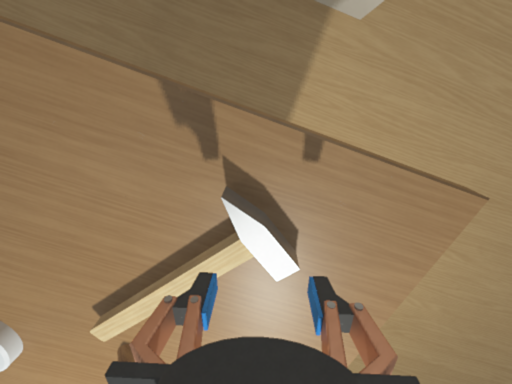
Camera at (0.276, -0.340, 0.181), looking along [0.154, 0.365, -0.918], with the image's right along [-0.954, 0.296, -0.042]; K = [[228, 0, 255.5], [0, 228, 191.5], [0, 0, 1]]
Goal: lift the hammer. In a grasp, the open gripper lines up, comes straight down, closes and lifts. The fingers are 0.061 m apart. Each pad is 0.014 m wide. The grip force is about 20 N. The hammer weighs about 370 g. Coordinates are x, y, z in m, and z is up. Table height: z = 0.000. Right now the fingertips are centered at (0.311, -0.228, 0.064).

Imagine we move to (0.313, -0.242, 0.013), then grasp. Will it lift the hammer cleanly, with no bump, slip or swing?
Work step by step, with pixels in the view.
Open fingertips: (220, 225) and (291, 227)
Their height above the table: 0.013 m
Way in: clear.
The fingers overlap it by 0.011 m from their tips.
Width at the pads: 0.034 m
Once gripped, the pads press on it about 10° from head-on.
Weight: about 370 g
Center of mass: (248, 246), 0.023 m horizontally from the middle of where it's gripped
The pads can hold that.
Answer: Yes

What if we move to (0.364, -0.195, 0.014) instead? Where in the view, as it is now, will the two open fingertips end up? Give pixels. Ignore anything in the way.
(189, 279) and (252, 281)

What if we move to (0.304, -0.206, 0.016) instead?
(244, 257) and (312, 260)

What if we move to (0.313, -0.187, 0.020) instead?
(241, 278) and (307, 280)
